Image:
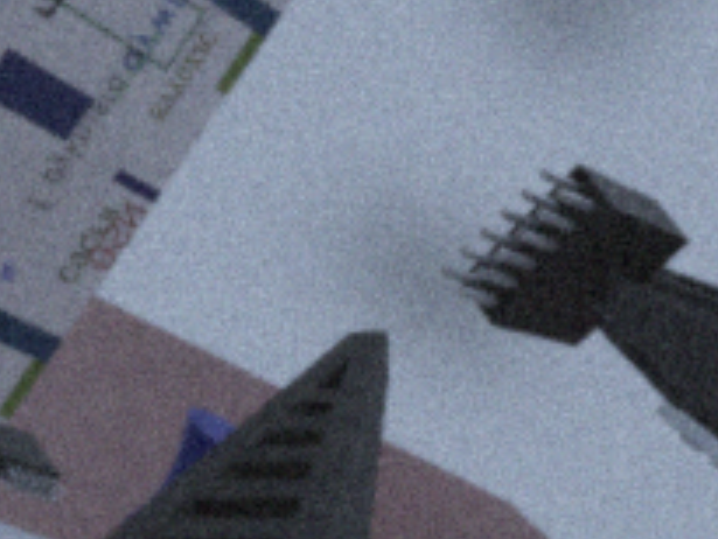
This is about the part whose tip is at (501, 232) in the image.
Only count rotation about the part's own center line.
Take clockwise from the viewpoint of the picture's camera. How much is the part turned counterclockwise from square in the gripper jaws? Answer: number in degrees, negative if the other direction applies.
-17
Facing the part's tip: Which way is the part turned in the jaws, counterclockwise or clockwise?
clockwise
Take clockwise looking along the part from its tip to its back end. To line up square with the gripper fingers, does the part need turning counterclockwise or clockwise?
counterclockwise
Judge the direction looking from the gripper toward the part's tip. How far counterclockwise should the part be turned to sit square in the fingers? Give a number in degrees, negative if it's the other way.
-17
